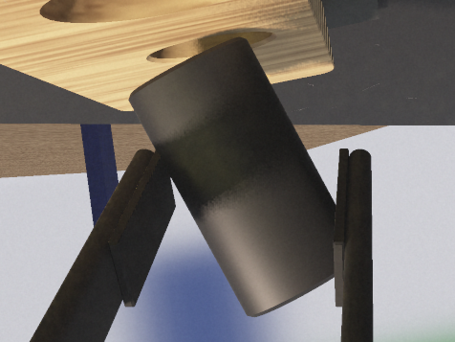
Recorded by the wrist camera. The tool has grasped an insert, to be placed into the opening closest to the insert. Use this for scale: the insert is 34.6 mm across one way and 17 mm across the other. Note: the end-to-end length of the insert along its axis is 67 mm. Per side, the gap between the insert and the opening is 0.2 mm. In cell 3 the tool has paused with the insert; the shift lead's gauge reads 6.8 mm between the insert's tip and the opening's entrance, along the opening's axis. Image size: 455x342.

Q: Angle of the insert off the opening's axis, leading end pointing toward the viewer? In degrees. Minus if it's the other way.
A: 6
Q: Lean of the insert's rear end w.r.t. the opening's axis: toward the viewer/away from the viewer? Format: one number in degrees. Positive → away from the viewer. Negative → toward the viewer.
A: 6
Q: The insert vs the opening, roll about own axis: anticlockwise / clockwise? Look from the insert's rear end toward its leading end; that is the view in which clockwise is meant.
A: Clockwise
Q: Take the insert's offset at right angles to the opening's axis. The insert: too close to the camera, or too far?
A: Too close
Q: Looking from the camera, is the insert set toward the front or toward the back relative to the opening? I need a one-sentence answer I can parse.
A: It is set toward the front.
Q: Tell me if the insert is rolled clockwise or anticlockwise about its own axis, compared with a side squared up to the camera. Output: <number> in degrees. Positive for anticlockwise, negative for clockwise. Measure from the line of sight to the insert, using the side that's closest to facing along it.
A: 8
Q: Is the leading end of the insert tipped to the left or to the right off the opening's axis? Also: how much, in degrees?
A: Left, 19°
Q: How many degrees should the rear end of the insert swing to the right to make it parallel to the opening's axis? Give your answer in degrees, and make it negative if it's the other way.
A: -19
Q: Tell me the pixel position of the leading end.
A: (186, 65)
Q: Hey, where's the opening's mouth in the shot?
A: (211, 47)
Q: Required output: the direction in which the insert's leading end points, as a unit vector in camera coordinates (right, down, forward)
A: [-0.47, -0.88, -0.04]
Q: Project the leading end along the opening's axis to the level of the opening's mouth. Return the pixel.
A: (182, 40)
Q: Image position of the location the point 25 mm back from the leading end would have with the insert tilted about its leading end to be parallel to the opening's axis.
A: (200, 158)
